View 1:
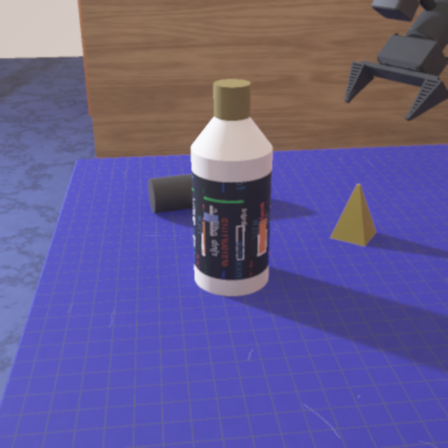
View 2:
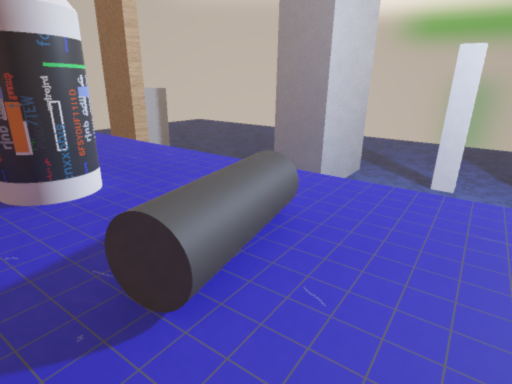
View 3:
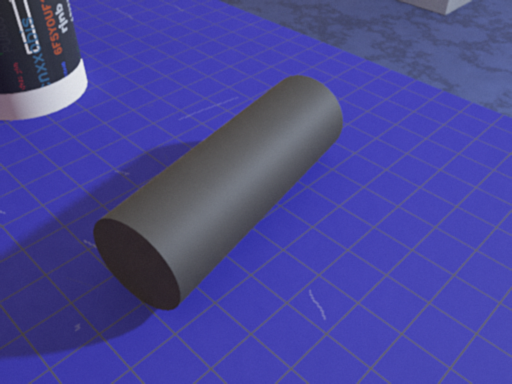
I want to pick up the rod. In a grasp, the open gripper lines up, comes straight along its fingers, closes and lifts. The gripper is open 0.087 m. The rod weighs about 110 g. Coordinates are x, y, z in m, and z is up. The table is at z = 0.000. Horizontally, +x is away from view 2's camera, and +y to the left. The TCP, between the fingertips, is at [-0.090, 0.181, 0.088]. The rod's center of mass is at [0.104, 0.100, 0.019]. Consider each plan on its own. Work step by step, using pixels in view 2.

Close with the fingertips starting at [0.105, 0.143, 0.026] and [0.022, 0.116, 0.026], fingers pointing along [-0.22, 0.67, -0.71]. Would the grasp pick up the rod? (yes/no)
Open fingertips: [137, 191] and [129, 307]
Their height above the table: 0.026 m
Way in: clear.
The fingers overlap it by 0.018 m from their tips.
They meet a corner or a slope.
That's too steep for friction to hold.
Answer: no

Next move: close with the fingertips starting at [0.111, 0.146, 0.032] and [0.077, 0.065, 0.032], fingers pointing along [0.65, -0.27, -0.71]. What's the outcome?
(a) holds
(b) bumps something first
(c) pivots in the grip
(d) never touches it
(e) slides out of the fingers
Open fingertips: [135, 177] and [310, 204]
Their height above the table: 0.032 m
Way in: clear.
The fingers overlap it by 0.010 m from their tips.
They meet a corner or a slope.
That's too steep for friction to hold.
Answer: e
